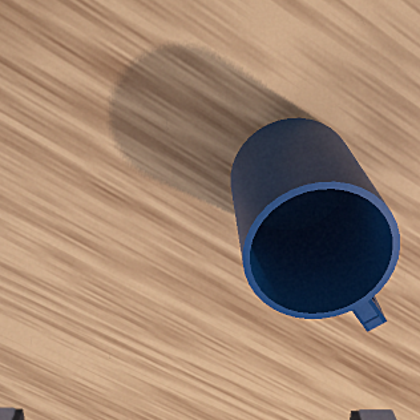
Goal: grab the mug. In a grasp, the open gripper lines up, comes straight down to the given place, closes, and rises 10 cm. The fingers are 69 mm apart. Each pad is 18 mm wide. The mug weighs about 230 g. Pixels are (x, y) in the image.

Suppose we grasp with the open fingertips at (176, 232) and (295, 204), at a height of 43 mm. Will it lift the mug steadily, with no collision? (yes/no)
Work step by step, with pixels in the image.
Way in: clear.
The fingers overlap it by 55 mm from their tips.
Width at the pads: 5 mm
Once gripped, the pads press on it head-on.
Weight: about 230 g
Center of mass: (308, 215), 39 mm horizontally from the middle of where it's gripped
The pads can hold that.
Answer: yes
